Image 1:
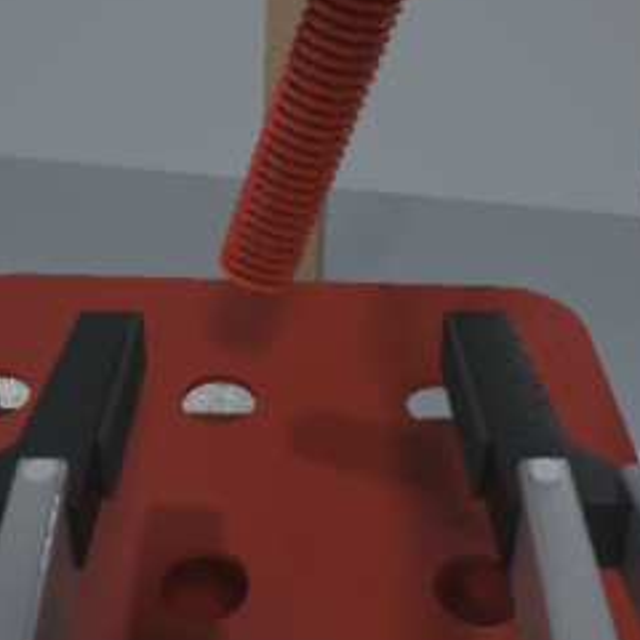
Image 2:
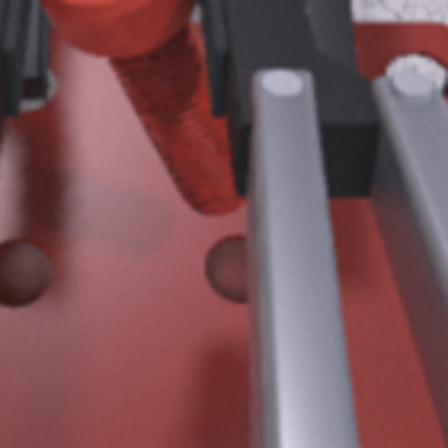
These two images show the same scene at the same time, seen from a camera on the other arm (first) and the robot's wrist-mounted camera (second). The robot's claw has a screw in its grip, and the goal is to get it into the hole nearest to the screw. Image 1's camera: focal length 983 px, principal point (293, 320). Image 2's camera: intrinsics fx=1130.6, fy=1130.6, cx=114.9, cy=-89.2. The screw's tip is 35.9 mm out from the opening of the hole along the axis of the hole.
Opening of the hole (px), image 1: (218, 398)
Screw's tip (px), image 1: (254, 270)
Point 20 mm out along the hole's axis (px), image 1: (218, 327)
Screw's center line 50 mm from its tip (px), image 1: (342, 35)
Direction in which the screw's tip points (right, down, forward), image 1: [-0.32, 0.77, 0.55]
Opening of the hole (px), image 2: (241, 268)
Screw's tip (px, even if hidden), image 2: (218, 180)
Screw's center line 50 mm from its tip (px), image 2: (153, 48)
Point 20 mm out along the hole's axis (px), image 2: (249, 226)
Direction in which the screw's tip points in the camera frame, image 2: [0.28, 0.62, 0.73]
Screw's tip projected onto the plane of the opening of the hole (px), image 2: (206, 261)
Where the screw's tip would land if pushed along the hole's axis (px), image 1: (252, 405)
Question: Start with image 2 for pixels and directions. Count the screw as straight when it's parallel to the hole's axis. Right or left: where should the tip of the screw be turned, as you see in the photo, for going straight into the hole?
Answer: left
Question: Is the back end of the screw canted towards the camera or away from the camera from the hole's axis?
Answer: Towards
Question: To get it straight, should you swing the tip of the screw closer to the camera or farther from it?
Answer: closer
